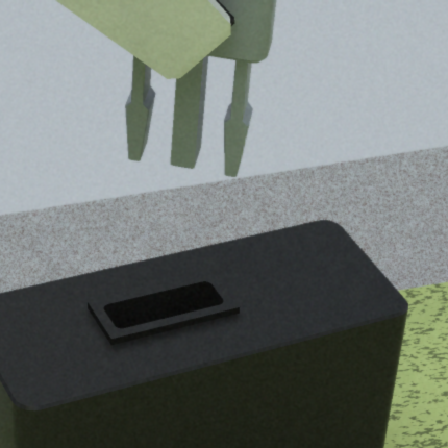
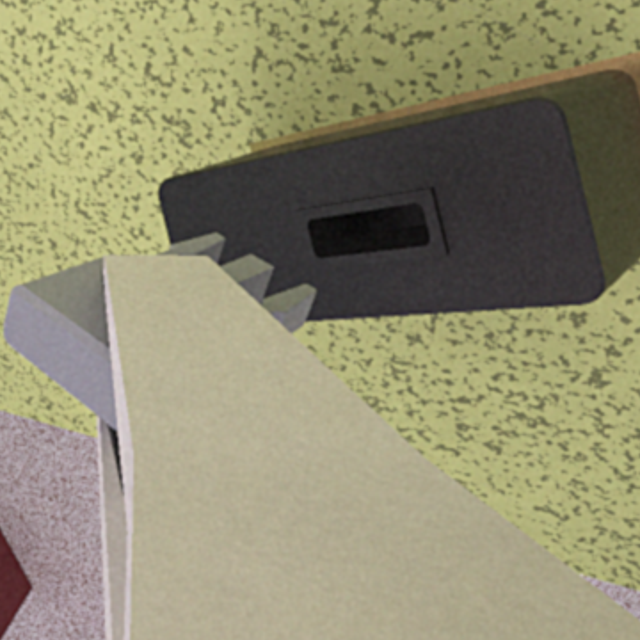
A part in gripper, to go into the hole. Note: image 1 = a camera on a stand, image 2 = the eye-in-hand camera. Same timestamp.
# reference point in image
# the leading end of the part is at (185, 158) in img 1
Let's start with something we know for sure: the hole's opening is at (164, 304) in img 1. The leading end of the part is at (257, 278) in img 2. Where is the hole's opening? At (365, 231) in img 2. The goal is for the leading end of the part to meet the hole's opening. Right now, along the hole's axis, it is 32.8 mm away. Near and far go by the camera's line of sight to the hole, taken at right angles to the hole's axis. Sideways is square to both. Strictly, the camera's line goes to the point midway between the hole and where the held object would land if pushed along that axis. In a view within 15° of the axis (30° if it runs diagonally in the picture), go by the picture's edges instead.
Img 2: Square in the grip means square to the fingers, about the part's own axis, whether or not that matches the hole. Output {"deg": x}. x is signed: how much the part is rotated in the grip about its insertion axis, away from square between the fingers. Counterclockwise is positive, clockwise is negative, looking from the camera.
{"deg": -12}
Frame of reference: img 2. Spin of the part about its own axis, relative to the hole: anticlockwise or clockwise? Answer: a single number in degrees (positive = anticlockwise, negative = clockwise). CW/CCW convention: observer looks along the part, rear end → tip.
-35
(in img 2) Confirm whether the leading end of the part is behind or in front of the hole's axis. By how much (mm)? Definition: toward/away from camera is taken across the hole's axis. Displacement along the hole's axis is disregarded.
Behind, 2.6 mm
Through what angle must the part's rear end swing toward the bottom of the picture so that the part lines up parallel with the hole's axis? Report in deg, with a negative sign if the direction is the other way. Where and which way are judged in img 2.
1
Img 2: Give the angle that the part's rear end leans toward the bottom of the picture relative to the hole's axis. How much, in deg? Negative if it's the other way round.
-1
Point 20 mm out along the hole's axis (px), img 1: (168, 219)
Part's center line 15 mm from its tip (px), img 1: (191, 85)
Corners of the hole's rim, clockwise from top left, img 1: (101, 305), (208, 280), (226, 303), (117, 330)
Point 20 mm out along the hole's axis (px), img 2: (312, 258)
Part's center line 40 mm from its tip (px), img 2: (92, 350)
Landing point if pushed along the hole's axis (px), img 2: (351, 233)
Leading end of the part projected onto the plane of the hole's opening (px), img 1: (177, 301)
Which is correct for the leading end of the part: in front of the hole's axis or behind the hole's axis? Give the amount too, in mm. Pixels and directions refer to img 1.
Behind, 1.1 mm
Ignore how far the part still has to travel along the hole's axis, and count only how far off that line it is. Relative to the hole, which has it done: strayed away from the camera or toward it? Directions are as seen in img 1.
away
